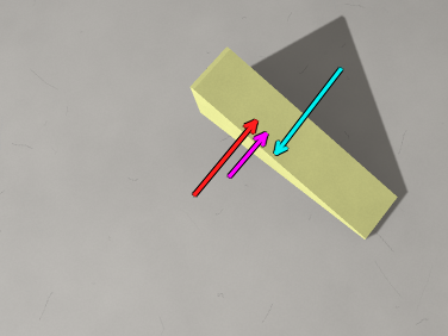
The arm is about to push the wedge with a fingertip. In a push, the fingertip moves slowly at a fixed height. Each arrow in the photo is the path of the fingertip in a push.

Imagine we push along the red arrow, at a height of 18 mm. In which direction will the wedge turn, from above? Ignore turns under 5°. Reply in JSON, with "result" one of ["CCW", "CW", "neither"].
{"result": "CW"}
